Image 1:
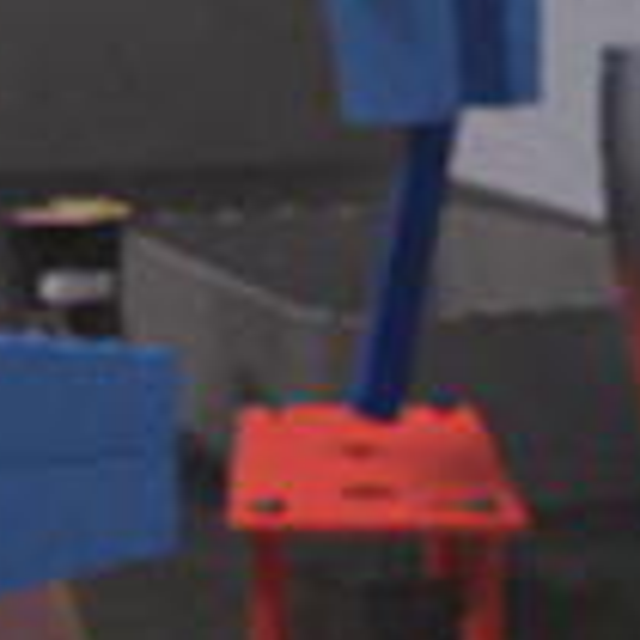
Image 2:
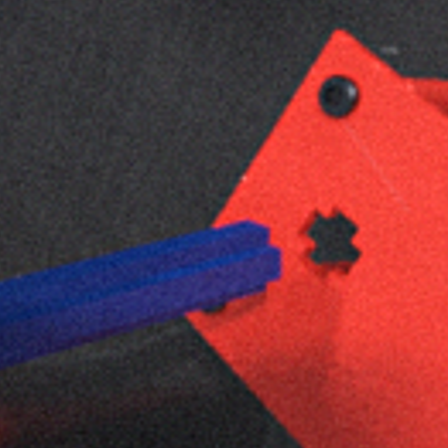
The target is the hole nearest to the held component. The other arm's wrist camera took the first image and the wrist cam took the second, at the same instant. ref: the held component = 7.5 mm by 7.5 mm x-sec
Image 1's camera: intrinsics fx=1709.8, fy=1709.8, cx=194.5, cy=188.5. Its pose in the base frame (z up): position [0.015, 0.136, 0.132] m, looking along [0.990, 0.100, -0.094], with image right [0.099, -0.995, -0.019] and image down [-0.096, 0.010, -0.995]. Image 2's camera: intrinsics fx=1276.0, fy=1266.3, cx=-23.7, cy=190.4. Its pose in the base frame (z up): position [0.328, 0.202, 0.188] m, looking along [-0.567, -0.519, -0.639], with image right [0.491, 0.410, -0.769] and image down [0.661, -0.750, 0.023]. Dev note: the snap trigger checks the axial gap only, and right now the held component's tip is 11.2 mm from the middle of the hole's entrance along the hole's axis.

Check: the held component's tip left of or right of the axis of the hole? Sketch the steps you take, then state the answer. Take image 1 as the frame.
Tip at (374, 420), hole at (366, 492)
Gap along the axis ≈ 11.2 mm
Pushed straight in, it lands at (375, 493)
Its miss has a component of 8.9 px right
Scale that way ≈ 6.7 px/mm
Offset = 8.9 / 6.7 = 1.3 mm
Answer: right
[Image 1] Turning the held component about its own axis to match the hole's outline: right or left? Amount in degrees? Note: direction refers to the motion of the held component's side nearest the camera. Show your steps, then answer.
Across its tip, its midline runs from (352, 418) to (395, 422)
Matched to the hole, that would run from (349, 415) to (399, 425)
So it's rolled about 26° right
Answer: 26 degrees left
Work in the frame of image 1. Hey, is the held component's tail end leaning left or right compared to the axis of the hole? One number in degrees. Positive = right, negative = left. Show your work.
Tip at (374, 420)
50 mm back along its center line: (439, 90)
If it were straight, that would be at (371, 84)
The difference has a component of 67.9 px right
At about 6.89 px/mm, that's 67.9 / 6.89 = 9.9 mm
Its tail end leans asin(9.9 / 50) = 11° that way, so its tip points left
Answer: 11
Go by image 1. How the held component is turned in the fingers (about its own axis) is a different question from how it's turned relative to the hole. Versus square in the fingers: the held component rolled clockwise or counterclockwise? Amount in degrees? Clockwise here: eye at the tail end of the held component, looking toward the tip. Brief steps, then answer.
Across its tip, its midline runs from (352, 418) to (395, 422)
Square in the fingers, that would run from (356, 420) to (392, 420)
So it's rolled about 15° clockwise
Answer: 15 degrees clockwise
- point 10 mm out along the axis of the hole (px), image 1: (365, 427)
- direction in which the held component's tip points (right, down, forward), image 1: [-0.18, 0.98, 0.11]
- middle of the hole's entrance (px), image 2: (328, 243)
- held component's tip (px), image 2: (259, 254)
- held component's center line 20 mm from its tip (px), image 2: (120, 292)
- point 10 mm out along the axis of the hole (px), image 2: (275, 248)
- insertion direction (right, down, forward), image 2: [0.77, -0.02, 0.64]
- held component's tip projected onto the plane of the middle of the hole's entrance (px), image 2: (319, 248)
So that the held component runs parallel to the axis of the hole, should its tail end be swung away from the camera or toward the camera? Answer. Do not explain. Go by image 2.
toward
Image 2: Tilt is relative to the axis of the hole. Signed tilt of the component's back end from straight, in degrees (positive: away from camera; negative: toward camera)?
+8°
